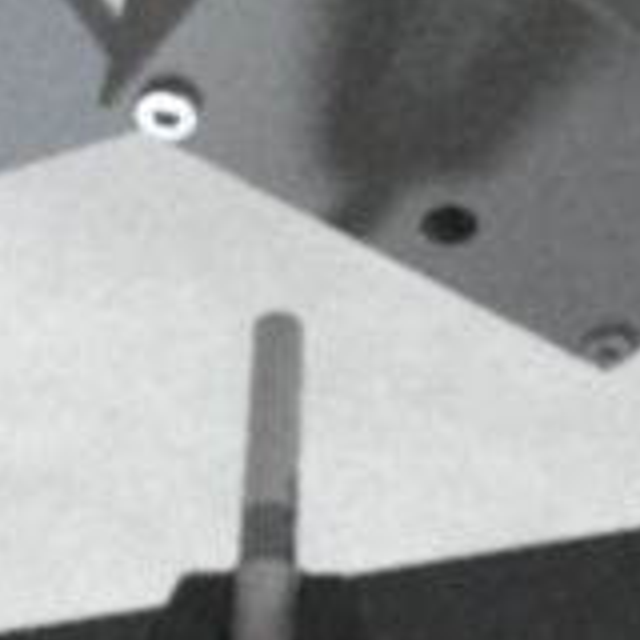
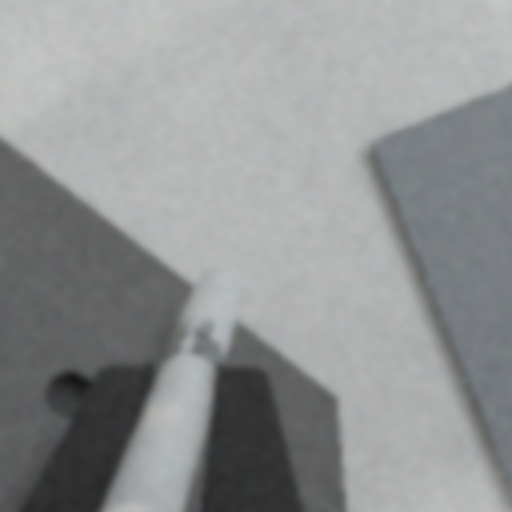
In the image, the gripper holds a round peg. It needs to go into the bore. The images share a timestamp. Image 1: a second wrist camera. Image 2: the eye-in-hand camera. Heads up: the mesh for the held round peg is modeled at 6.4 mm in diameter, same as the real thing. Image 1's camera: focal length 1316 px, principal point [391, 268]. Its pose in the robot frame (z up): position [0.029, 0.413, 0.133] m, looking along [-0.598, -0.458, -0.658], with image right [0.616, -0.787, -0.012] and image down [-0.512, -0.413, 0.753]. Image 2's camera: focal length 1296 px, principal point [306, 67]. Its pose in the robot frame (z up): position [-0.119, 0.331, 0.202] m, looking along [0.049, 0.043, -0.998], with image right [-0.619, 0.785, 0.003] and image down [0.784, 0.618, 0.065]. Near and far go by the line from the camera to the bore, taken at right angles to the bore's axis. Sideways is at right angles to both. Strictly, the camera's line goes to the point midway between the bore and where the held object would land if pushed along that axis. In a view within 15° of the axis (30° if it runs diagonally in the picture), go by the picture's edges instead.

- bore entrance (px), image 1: [449, 225]
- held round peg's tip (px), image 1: [279, 323]
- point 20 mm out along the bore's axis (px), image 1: [452, 365]
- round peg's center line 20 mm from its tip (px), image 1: [272, 455]
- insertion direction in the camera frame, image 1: [0.01, -0.75, 0.66]
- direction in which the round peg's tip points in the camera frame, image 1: [-0.02, -0.71, 0.70]
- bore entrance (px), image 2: [70, 395]
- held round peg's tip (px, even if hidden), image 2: [220, 286]
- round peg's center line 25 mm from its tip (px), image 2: [199, 349]
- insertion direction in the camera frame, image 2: [0.00, -0.07, 1.00]
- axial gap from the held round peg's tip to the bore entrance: 0.2 cm
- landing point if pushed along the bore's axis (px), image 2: [221, 282]
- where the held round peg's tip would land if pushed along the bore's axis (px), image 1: [280, 309]
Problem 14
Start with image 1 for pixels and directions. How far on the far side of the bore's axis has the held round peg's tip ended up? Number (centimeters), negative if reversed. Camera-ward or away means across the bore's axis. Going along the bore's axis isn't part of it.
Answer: 1.6
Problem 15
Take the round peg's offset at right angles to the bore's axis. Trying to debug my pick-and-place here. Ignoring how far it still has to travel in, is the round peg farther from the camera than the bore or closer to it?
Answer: Farther
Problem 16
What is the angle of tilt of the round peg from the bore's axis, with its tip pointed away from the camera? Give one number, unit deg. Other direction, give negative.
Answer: 3
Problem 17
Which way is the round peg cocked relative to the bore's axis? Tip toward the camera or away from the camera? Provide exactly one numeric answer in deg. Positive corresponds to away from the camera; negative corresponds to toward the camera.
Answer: 3
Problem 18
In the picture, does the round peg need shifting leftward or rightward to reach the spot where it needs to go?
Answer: It needs shifting rightward.
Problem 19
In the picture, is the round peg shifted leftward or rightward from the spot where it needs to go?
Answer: It's shifted leftward.
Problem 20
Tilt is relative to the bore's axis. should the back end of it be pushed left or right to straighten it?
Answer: left
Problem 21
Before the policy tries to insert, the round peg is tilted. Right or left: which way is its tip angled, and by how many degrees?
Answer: Left, 2 degrees
